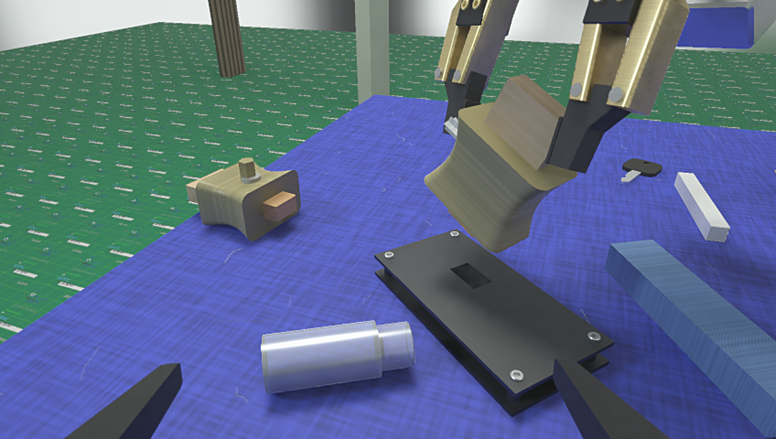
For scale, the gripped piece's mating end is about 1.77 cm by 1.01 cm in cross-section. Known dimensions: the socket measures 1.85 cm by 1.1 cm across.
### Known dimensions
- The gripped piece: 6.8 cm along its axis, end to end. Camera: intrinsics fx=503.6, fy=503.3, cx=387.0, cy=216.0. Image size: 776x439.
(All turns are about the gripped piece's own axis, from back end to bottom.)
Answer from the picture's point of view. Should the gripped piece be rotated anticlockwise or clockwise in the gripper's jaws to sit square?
clockwise
